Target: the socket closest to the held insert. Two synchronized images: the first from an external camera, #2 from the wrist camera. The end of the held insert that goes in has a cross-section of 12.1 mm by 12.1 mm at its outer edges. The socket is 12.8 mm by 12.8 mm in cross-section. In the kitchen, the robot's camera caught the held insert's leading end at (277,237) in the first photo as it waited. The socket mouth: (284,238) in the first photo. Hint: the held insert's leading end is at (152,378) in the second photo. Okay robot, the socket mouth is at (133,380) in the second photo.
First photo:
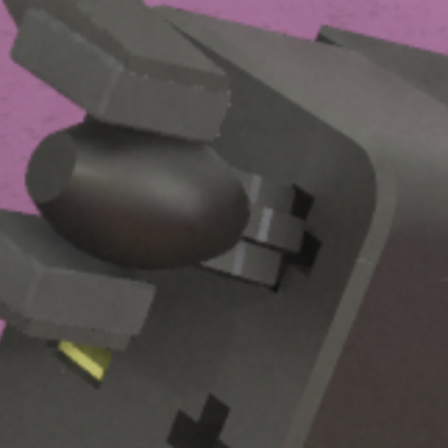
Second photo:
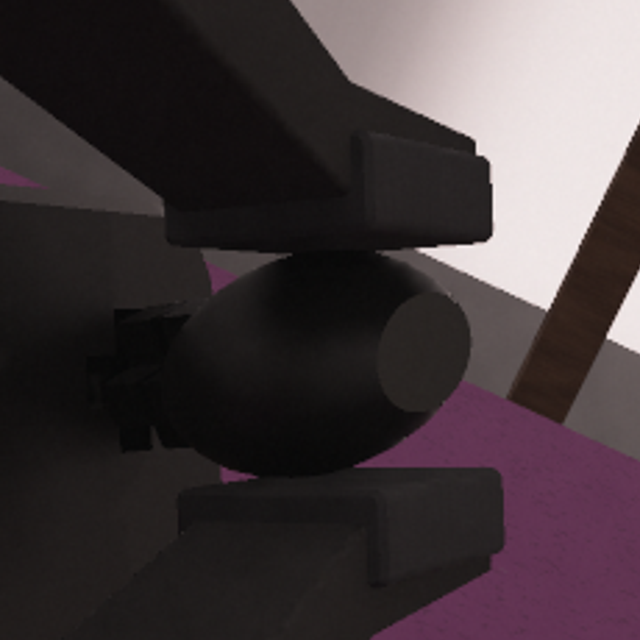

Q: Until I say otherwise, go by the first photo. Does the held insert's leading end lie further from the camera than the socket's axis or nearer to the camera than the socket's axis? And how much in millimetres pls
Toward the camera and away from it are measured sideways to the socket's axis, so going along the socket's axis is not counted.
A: nearer, 1 mm
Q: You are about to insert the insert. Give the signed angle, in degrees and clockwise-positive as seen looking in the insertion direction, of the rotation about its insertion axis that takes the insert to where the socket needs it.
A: +22°
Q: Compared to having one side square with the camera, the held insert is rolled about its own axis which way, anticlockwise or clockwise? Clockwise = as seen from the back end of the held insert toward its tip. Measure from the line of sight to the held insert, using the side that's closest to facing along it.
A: anticlockwise
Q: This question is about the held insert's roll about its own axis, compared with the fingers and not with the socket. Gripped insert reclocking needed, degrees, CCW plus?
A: -22°
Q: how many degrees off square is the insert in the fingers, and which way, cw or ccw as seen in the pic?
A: 22° ccw
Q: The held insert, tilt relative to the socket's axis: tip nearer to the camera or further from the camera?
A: nearer
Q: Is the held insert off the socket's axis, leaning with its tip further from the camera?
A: no
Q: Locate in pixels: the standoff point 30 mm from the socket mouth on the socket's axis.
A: (92,202)
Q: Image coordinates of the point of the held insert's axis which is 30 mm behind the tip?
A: (63,170)
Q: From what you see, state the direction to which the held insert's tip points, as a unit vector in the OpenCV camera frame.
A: [0.83, 0.26, 0.49]
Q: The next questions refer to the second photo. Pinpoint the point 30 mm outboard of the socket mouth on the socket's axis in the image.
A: (431,369)
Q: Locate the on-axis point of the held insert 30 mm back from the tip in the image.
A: (408,353)
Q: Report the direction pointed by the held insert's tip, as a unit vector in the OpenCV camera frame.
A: [-0.76, 0.04, 0.65]
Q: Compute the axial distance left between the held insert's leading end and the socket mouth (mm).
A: 2 mm
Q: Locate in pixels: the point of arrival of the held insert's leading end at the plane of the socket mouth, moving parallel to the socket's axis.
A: (137,379)
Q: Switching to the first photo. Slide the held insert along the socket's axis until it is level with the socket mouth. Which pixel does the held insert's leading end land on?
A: (287,239)
